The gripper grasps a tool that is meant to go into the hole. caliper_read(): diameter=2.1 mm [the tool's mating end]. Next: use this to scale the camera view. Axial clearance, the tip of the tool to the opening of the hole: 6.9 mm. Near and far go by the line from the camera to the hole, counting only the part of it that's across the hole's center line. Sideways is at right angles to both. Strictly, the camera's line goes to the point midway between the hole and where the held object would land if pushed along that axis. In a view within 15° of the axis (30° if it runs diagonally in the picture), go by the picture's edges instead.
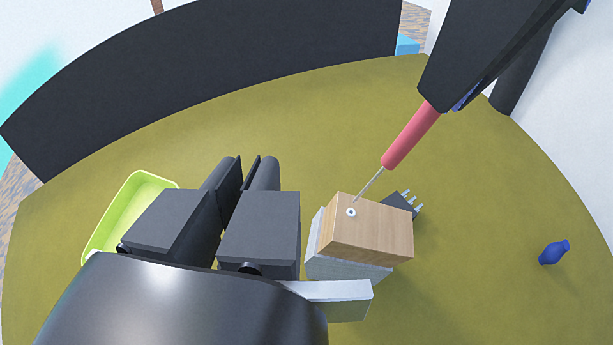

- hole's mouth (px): [351, 211]
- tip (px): [352, 202]
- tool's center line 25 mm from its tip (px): [372, 181]
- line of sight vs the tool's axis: 37.9 deg
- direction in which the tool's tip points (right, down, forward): [-0.26, 0.55, 0.79]
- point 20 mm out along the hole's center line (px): [365, 197]
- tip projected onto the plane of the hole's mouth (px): [348, 207]
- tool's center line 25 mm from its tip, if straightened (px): [371, 181]
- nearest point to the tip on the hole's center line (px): [356, 207]
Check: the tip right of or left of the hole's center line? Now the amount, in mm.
3.4 mm left
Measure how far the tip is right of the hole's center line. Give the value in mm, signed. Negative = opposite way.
-3.4
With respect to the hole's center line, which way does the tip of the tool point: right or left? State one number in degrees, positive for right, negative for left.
-0.1
